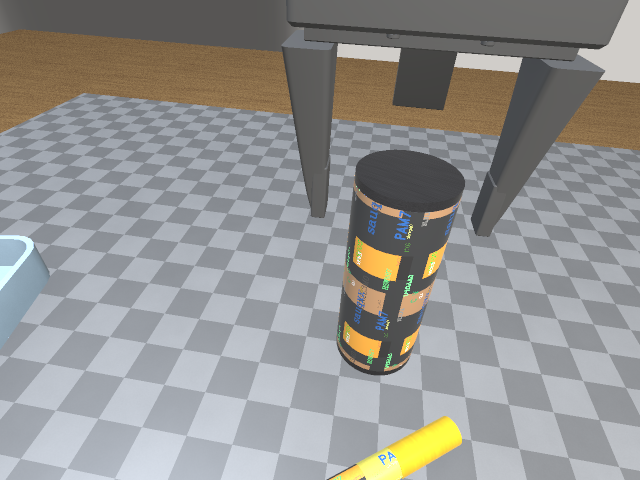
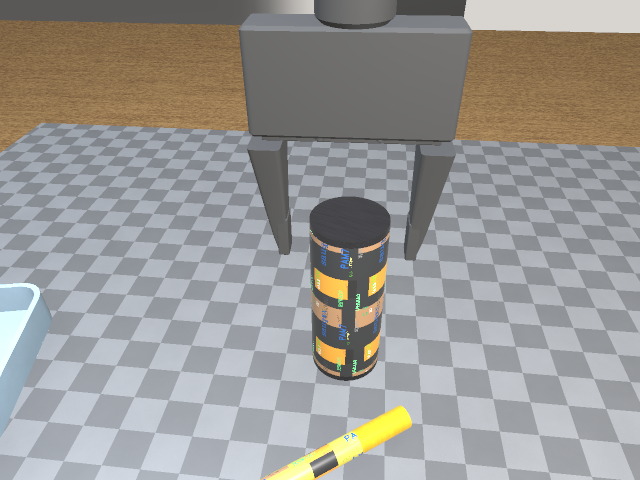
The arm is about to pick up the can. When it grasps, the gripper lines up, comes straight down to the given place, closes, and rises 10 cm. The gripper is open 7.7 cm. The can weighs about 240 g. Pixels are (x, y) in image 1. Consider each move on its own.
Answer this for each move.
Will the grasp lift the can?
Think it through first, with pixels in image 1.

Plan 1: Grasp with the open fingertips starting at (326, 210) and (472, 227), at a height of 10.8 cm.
Way in: clear.
The fingers overlap it by 2.6 cm from their tips.
Width at the pads: 5.2 cm
Once gripped, the pads press on it head-on.
Weight: about 240 g
Center of mass: (388, 273), 0.2 cm horizontally from the middle of where it's gripped
The pads can hold that.
Answer: Yes

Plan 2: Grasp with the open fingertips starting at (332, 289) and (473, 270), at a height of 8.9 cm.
Way in: clear.
The fingers overlap it by 4.5 cm from their tips.
They meet a corner or a slope.
That's too steep for friction to hold.
Answer: No

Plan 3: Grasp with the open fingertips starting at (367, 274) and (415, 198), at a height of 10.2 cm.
Way in: clear.
The fingers overlap it by 3.2 cm from their tips.
Width at the pads: 5.3 cm
Once gripped, the pads press on it head-on.
Weight: about 240 g
Center of mass: (388, 273), 0.2 cm horizontally from the middle of where it's gripped
The pads can hold that.
Answer: Yes

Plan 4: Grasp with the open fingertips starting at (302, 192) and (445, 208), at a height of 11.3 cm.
Way in: a finger hits the can at (458, 179).
Answer: No

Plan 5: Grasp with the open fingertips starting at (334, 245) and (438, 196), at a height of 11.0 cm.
Way in: clear.
The fingers overlap it by 2.4 cm from their tips.
Width at the pads: 5.3 cm
Once gripped, the pads press on it head-on.
Weight: about 240 g
Center of mass: (388, 273), 0.2 cm horizontally from the middle of where it's gripped
The pads can hold that.
Answer: Yes

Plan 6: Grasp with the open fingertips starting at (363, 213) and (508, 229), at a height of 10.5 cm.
Way in: a finger hits the can at (369, 160).
Answer: No
